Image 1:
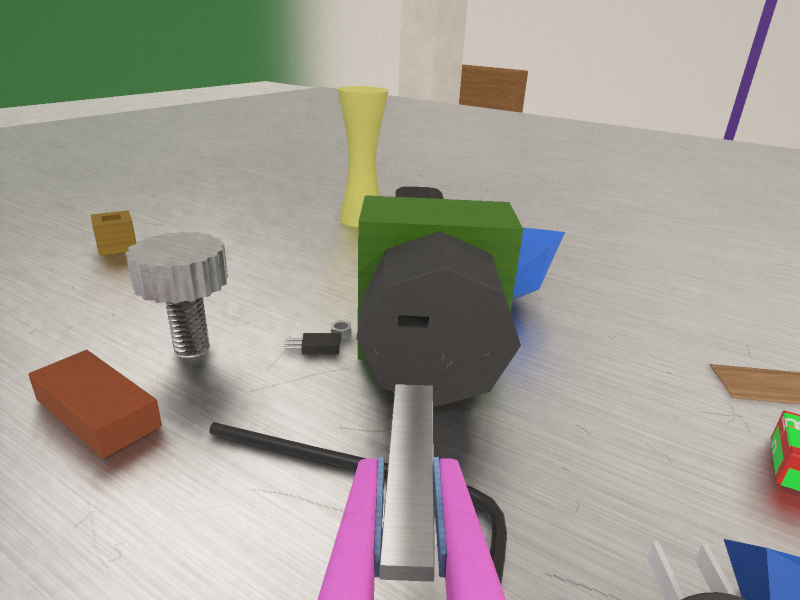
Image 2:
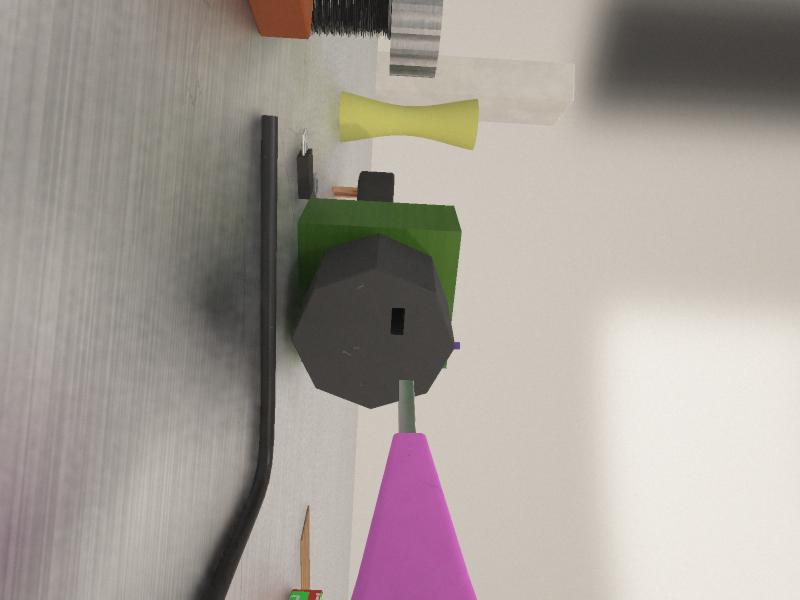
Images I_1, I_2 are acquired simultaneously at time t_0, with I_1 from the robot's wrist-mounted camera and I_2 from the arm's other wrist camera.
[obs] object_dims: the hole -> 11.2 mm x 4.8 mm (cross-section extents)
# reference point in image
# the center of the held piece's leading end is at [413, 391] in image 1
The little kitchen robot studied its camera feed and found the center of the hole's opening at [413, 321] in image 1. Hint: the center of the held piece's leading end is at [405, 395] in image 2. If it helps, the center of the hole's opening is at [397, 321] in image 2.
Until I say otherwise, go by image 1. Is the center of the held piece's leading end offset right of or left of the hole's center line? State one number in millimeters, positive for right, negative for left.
0.0

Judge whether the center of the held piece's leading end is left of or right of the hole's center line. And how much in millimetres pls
0.0 mm

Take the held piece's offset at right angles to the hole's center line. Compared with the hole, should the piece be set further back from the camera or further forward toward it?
Further back

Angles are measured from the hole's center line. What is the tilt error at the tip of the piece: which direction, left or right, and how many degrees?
Right, 1.6°

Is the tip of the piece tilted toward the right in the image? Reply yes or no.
yes

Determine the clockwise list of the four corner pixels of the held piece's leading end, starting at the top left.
[395, 384], [432, 385], [432, 397], [395, 396]

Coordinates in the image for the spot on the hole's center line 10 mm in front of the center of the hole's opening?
[413, 336]

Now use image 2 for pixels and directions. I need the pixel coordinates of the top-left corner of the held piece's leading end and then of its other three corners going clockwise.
[398, 380], [413, 380], [412, 411], [398, 410]

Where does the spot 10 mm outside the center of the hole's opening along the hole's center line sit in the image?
[397, 335]

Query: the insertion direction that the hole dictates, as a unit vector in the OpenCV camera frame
[0.00, -0.45, 0.89]

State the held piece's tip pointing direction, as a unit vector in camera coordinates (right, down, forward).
[0.00, -0.42, 0.91]

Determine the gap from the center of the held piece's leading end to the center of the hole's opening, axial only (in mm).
44.6 mm

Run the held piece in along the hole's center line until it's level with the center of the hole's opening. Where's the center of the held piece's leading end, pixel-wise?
[404, 321]

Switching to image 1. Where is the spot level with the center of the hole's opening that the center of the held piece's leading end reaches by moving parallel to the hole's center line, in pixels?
[413, 315]

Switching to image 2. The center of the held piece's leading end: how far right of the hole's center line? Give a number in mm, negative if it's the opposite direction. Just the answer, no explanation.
+2.5
